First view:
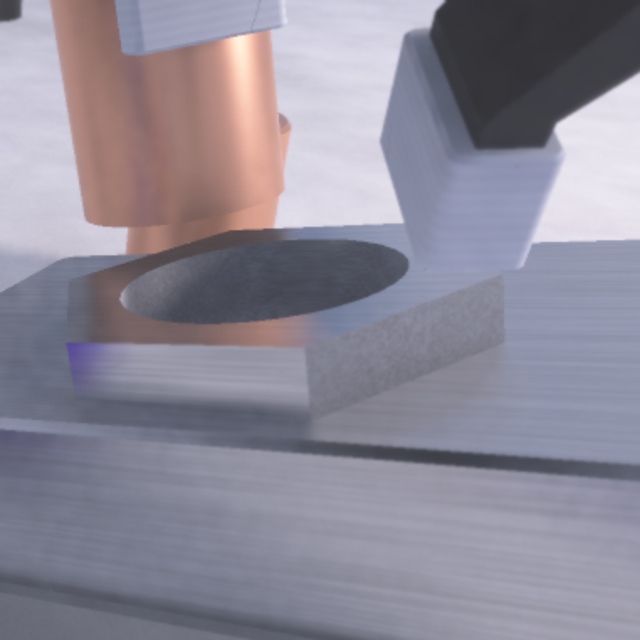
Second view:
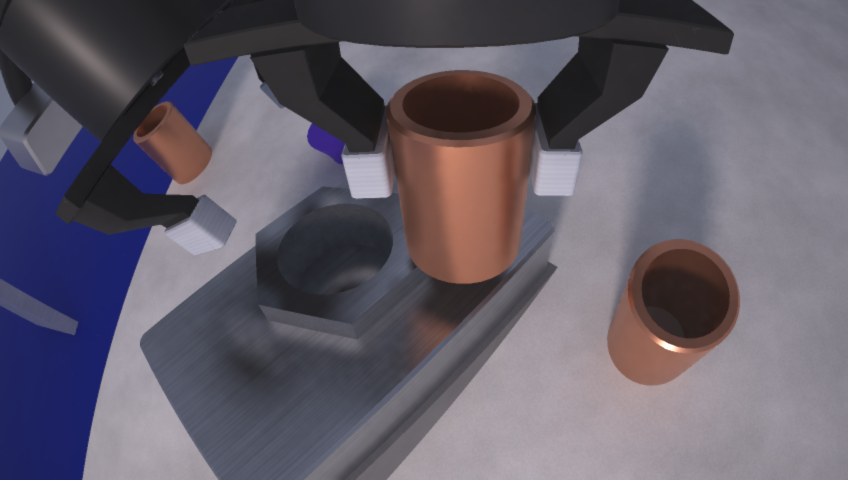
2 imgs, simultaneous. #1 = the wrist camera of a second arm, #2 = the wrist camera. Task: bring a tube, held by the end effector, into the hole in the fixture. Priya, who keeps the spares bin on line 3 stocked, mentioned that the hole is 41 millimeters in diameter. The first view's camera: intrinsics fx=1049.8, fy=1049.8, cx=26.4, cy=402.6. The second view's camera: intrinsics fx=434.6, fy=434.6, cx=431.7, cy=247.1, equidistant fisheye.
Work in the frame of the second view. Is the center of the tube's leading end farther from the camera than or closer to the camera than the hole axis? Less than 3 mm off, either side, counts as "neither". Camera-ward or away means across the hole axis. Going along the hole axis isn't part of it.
Closer
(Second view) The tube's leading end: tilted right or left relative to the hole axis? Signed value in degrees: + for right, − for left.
0
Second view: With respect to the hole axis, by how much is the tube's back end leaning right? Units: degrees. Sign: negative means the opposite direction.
0
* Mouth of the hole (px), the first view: (259, 277)
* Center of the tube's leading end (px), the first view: (183, 201)
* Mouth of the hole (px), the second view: (333, 245)
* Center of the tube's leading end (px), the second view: (463, 237)
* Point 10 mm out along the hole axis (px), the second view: (327, 224)
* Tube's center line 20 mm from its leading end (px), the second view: (462, 190)
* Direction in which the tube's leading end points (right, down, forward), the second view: [0.06, 0.65, 0.75]
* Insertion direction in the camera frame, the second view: [0.06, 0.65, 0.75]
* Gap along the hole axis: 4.4 mm
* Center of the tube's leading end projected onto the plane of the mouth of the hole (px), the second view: (463, 246)
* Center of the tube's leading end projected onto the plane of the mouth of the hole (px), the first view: (186, 224)
